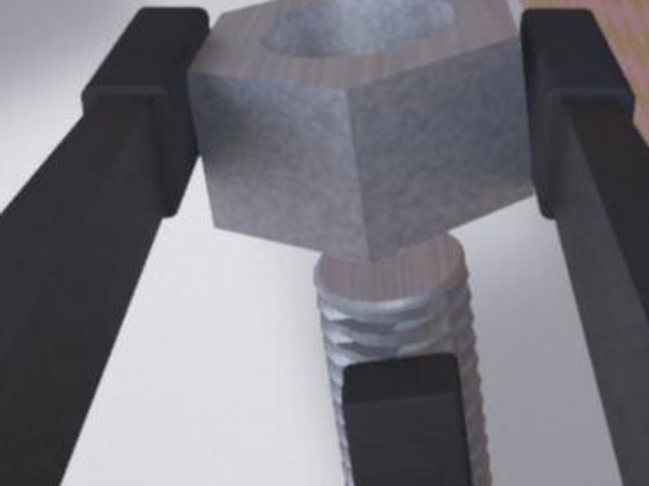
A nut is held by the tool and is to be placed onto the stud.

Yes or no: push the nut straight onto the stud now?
No. Move the nut 13.8 mm away from the viewer. Then guide it straight on.
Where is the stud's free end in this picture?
[388, 258]
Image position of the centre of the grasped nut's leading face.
[375, 170]
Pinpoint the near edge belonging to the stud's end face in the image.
[394, 300]
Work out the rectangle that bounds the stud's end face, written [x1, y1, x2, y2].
[317, 220, 460, 302]
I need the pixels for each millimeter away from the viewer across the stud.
3.6
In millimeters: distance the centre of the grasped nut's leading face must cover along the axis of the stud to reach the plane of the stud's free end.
21.5 mm
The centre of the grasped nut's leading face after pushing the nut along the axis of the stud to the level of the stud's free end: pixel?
[394, 313]
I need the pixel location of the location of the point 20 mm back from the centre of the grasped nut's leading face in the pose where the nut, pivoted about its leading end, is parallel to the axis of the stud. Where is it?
[356, 25]
